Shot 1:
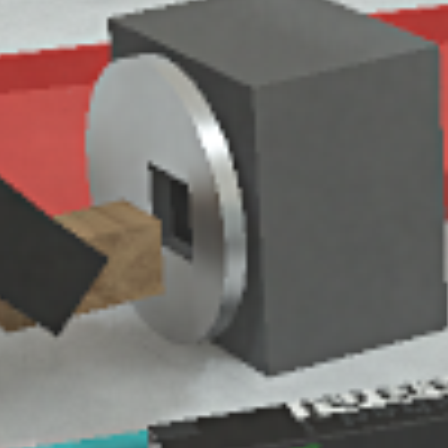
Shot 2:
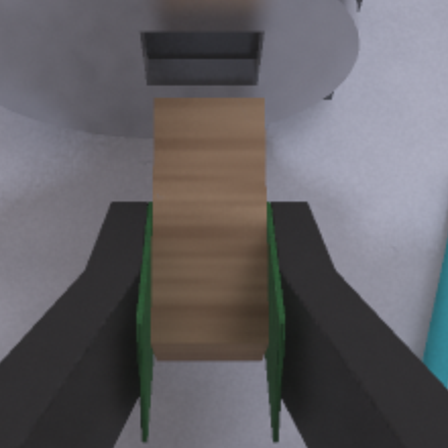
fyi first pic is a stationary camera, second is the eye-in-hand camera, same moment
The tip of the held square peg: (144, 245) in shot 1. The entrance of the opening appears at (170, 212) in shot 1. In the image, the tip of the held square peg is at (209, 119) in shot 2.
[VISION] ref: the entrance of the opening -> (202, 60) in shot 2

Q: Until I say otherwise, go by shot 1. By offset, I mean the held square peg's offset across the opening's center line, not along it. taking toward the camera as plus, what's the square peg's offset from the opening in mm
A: -1.1 mm

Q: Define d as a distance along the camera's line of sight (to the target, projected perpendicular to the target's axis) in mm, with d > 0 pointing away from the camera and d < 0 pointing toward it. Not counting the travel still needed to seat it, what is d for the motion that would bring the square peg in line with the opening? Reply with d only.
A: -1.1

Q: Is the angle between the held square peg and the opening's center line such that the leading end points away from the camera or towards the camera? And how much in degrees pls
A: 0.0°

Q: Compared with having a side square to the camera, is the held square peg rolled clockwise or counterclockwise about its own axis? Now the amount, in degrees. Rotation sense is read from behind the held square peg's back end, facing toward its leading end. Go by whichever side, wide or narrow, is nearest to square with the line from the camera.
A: clockwise, 22.8°

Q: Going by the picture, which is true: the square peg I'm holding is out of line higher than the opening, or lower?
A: lower

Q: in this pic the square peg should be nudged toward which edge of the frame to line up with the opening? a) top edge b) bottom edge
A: a

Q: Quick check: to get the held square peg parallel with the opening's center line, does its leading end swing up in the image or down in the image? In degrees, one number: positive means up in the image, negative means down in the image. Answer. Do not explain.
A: 0.0

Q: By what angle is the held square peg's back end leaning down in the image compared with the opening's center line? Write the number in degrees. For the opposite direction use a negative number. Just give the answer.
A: 0.0
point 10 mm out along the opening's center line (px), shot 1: (131, 222)
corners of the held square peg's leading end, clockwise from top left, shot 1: (123, 199), (160, 220), (164, 293), (128, 270)
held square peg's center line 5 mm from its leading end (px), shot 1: (124, 250)
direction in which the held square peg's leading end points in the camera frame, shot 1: [0.89, -0.23, 0.40]
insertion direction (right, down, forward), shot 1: [0.89, -0.23, 0.40]
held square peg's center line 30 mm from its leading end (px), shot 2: (209, 299)
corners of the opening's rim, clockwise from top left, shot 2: (139, 31), (264, 31), (257, 85), (146, 85)
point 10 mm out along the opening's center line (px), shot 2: (202, 118)
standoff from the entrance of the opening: 7.7 mm
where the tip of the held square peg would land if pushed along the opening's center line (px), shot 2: (209, 76)
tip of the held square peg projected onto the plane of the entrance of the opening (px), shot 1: (174, 238)

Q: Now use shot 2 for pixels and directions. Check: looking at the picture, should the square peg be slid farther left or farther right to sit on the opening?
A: Farther left

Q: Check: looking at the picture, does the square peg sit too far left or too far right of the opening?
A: Too far right

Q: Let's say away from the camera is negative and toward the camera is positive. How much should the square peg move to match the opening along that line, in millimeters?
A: +5.7 mm
